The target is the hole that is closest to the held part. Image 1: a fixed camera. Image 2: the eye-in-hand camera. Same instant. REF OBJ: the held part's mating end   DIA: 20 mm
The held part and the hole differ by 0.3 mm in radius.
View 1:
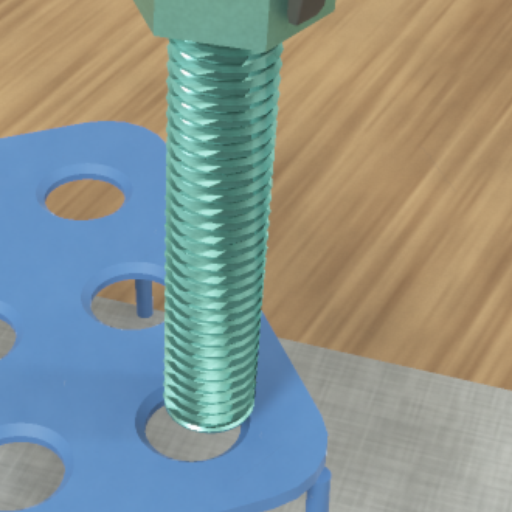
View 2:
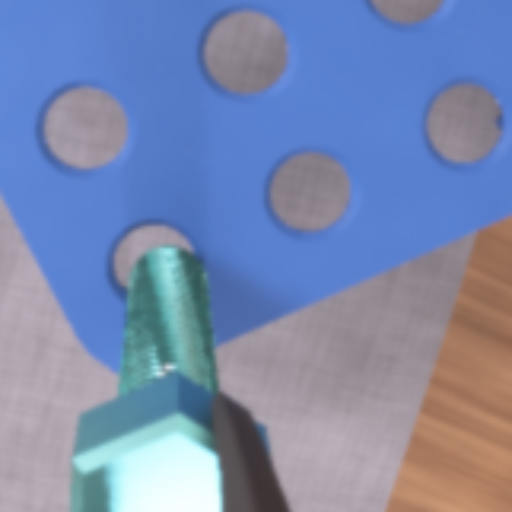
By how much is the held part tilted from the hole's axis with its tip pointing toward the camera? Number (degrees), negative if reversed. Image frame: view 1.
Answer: -1
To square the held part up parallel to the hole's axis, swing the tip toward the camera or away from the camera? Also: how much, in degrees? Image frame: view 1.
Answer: Toward, 1 degree
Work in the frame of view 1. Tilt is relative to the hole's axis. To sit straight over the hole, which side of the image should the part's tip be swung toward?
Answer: Right
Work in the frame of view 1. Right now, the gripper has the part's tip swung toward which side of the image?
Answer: Left
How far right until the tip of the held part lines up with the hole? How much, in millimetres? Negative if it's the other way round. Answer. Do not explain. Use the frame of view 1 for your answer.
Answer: -3.6
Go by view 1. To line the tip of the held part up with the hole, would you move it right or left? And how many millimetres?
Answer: Left, 3.6 mm
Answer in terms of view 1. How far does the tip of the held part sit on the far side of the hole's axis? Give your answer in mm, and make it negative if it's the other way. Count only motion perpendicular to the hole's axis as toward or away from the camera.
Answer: 3.0
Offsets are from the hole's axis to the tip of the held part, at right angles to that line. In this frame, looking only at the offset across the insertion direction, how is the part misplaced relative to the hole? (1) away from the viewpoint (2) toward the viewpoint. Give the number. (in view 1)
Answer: 1
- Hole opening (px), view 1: (192, 419)
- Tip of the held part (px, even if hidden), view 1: (209, 402)
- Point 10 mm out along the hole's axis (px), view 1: (191, 386)
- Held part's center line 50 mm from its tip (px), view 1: (217, 218)
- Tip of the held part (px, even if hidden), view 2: (168, 281)
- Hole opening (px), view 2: (154, 266)
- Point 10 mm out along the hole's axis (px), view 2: (154, 277)
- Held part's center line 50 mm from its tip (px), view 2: (168, 358)
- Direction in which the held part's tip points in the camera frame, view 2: [0.00, -0.43, 0.90]
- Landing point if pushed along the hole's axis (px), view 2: (168, 278)
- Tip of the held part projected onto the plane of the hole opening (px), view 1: (209, 409)
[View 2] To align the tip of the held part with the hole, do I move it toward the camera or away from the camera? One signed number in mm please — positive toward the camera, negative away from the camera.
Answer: 3.3
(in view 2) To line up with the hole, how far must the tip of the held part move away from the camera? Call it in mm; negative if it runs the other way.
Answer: -3.3
